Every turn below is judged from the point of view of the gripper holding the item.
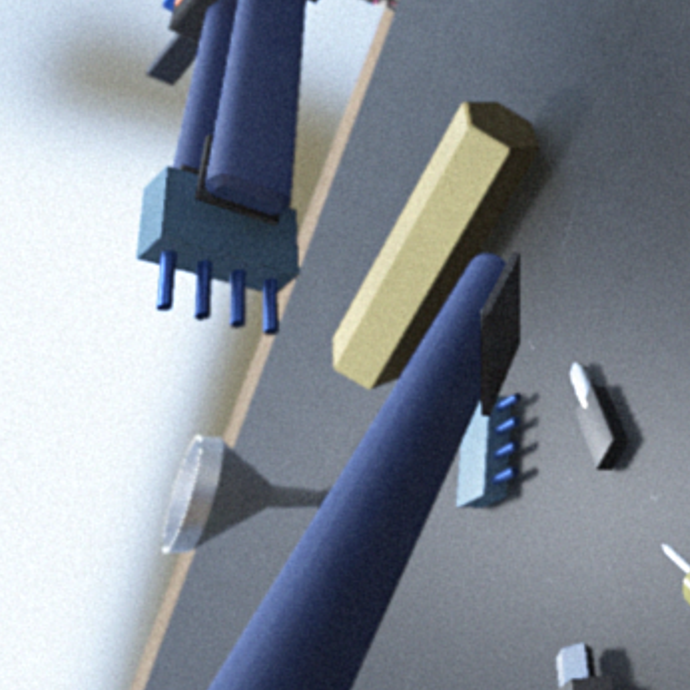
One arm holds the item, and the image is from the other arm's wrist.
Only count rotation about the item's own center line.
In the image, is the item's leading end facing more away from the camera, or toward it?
toward
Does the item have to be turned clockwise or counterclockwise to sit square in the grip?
clockwise
